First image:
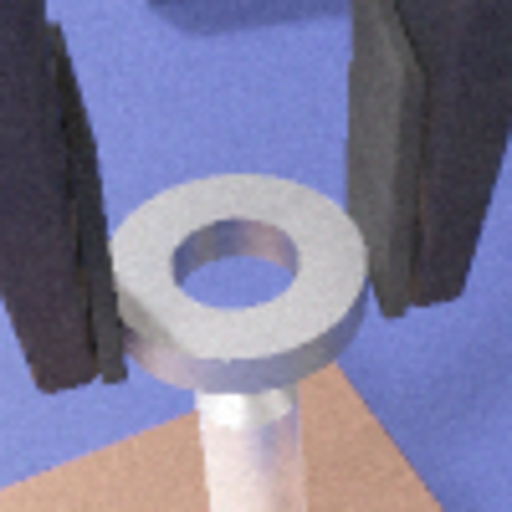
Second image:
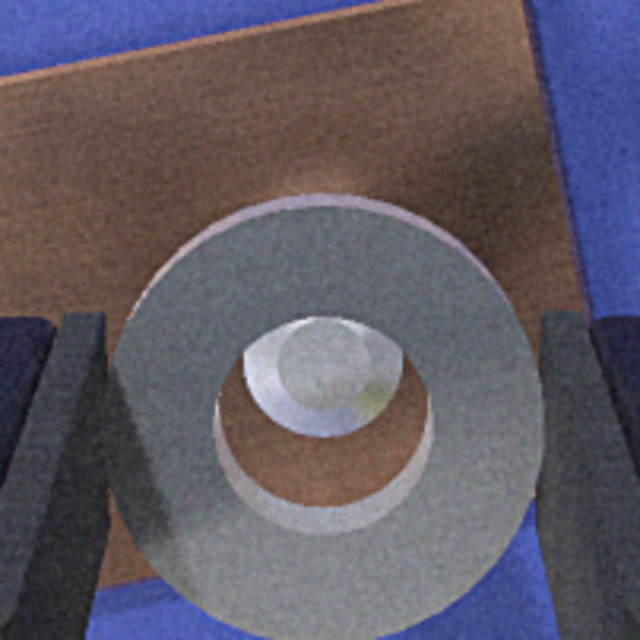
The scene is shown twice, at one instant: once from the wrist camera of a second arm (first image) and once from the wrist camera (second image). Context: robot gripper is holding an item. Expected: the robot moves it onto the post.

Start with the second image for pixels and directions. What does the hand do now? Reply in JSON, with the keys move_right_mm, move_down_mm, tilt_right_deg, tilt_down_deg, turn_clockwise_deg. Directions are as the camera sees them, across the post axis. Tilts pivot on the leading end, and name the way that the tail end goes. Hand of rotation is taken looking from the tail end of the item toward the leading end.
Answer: {"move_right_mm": 0.0, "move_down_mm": 0.0, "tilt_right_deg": 0, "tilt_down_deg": 0, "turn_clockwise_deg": 0}
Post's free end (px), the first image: (246, 374)
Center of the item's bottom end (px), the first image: (239, 301)
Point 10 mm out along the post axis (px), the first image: (238, 297)
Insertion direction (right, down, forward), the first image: [-0.02, 0.66, 0.75]
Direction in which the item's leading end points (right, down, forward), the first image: [-0.02, 0.66, 0.75]
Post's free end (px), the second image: (323, 365)
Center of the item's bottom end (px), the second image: (323, 404)
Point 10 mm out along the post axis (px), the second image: (323, 406)
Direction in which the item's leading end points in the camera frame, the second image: [-0.03, -0.04, 1.00]
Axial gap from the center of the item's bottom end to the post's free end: 9.5 mm
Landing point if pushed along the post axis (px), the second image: (323, 365)
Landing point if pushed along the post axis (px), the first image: (246, 374)
